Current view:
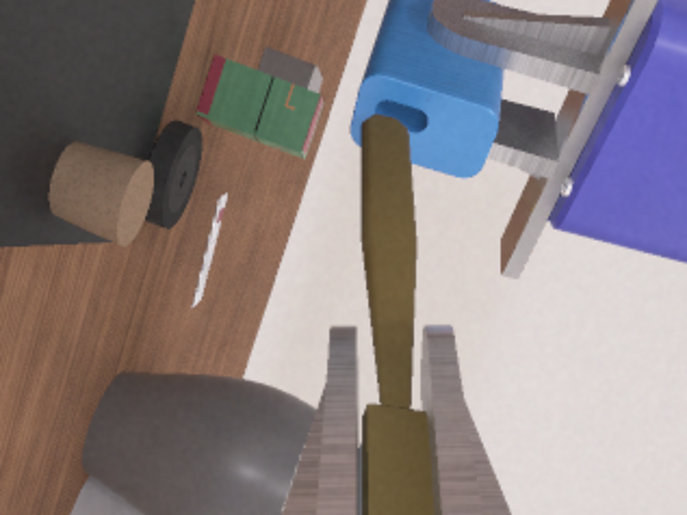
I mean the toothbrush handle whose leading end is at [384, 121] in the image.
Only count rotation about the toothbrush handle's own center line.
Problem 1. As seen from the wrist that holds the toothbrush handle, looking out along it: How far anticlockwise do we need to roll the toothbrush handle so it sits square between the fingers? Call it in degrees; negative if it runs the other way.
15
